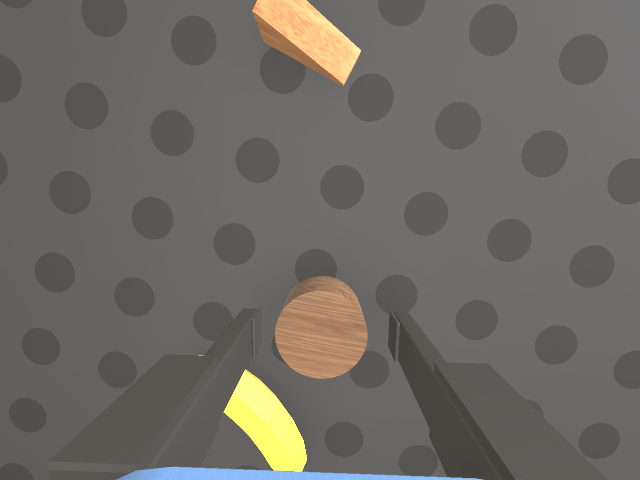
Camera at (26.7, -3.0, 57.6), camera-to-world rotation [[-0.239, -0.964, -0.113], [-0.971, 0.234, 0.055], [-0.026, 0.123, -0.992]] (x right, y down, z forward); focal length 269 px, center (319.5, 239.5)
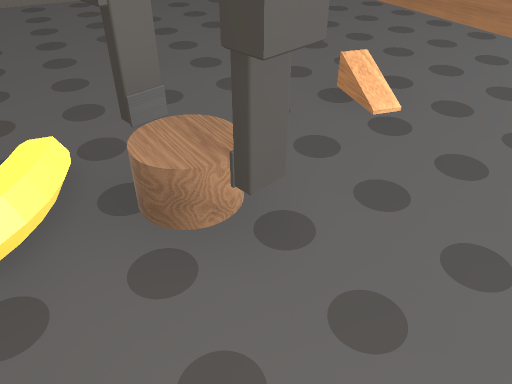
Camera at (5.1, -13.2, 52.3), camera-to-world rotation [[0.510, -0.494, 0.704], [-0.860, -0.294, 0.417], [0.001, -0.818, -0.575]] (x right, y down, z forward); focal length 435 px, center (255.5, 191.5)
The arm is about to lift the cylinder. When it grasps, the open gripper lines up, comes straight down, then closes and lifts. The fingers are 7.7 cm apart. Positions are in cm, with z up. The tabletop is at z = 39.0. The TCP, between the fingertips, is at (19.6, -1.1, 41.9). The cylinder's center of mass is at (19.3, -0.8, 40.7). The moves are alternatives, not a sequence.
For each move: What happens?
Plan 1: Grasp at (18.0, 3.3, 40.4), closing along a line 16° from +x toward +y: The fingers miss it, and close on air.
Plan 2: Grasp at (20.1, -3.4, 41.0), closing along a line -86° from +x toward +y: A finger hits the cylinder on the way in.
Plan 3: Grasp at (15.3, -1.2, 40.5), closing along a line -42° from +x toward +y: A finger hits the cylinder on the way in.
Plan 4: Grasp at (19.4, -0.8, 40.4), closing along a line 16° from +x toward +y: It's held firmly, and lifts cleanly.
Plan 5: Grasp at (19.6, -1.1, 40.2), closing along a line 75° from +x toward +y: It's held firmly, and lifts cleanly.
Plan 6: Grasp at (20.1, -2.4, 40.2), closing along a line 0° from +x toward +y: It's held firmly, and lifts cleanly.
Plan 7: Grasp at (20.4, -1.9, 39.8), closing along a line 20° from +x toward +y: It's held firmly, and lifts cleanly.
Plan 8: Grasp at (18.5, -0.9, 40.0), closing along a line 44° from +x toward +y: It's held firmly, and lifts cleanly.
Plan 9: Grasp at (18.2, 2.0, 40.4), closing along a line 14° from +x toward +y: It slips out as the fingers close.
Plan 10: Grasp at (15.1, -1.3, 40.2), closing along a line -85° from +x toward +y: A finger hits the banana on the way in.
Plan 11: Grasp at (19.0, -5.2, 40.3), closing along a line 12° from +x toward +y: The fingers miss it, and close on air.
